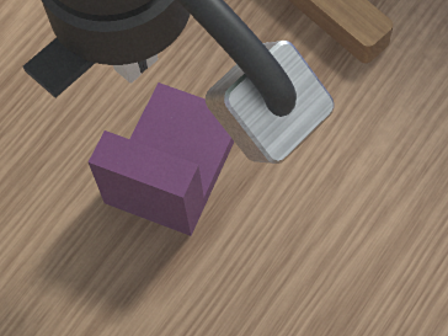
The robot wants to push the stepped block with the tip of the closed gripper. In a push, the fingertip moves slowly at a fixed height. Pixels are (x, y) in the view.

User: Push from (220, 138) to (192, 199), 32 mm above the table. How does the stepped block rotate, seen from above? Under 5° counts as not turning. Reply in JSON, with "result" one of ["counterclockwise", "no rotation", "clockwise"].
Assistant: {"result": "clockwise"}

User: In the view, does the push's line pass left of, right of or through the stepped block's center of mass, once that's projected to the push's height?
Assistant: Right of it

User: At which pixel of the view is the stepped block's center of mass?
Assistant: (161, 168)

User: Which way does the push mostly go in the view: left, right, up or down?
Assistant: down
